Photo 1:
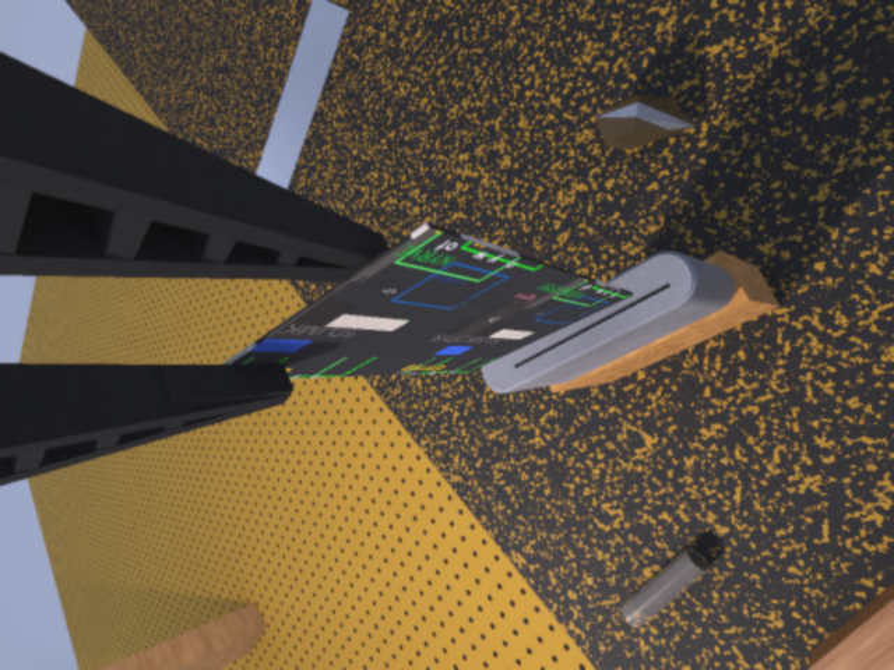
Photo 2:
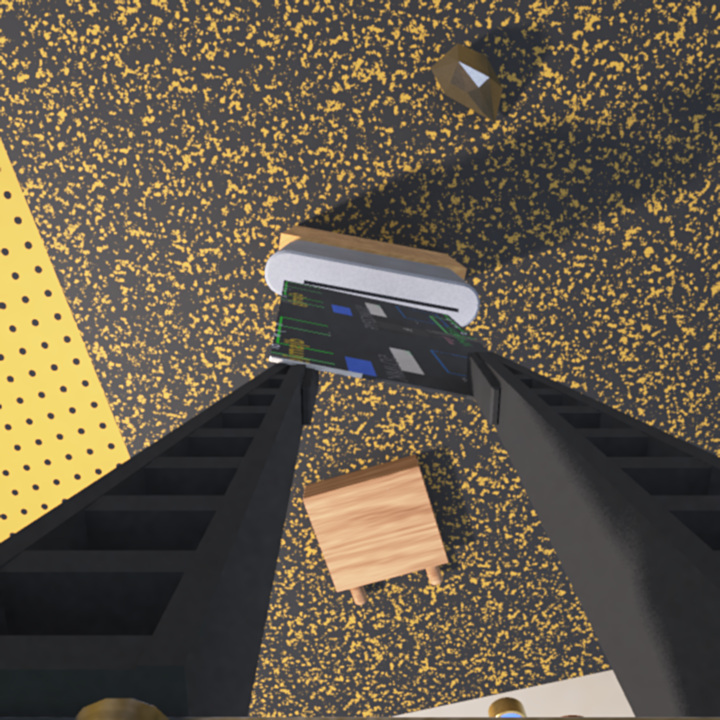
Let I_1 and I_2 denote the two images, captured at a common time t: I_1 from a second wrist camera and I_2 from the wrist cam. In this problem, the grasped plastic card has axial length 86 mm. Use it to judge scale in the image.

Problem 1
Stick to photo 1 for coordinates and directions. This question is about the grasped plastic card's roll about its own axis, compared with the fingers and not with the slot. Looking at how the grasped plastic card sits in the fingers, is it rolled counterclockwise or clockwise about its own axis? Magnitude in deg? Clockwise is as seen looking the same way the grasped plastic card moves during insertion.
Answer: 13.0° clockwise
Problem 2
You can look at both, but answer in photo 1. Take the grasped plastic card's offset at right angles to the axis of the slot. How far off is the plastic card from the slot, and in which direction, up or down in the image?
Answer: 1.6 mm down
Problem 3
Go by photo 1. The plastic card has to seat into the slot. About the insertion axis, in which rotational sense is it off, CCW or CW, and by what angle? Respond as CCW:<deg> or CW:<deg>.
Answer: CW:2.3
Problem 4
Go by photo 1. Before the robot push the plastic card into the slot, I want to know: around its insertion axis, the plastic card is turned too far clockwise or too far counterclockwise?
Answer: Too far clockwise
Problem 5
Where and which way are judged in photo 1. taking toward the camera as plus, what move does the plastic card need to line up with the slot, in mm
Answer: +5.3 mm
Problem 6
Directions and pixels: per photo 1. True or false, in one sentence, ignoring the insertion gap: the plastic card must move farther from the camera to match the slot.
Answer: False, it must not move farther from the camera.
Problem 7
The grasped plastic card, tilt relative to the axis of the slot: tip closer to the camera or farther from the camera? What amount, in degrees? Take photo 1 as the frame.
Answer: 4.5° farther
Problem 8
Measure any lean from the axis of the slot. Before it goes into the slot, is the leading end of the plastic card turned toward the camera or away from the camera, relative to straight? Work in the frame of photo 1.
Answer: away
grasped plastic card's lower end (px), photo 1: [543, 336]
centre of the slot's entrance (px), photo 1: [584, 329]
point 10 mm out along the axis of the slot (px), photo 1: [568, 329]
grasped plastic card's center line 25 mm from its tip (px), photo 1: [498, 332]
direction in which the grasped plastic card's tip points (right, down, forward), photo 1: [0.58, 0.05, 0.81]
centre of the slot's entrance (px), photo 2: [381, 296]
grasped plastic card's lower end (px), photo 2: [367, 298]
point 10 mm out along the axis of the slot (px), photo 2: [383, 301]
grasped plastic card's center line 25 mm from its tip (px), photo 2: [377, 315]
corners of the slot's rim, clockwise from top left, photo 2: [307, 280], [456, 308], [455, 311], [306, 284]
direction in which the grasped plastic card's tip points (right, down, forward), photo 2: [-0.09, -0.28, 0.96]
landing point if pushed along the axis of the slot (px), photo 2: [366, 291]
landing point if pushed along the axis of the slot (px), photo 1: [568, 335]
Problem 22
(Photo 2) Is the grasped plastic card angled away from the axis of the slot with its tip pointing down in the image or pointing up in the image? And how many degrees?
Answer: 0.5° up
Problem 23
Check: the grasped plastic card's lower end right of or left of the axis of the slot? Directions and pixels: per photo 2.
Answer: left
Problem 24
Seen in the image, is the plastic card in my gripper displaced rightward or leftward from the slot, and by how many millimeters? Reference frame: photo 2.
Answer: Leftward, 5.2 mm
